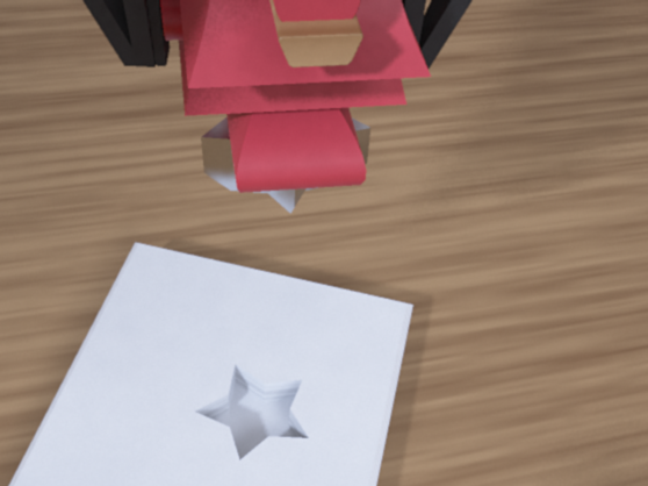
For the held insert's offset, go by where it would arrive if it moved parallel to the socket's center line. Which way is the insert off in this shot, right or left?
It's off to the right.
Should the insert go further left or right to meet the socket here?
left
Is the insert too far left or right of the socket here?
right
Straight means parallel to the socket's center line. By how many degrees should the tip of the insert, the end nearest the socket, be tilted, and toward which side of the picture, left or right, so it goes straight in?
3° to the left
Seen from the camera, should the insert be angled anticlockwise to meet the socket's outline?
No
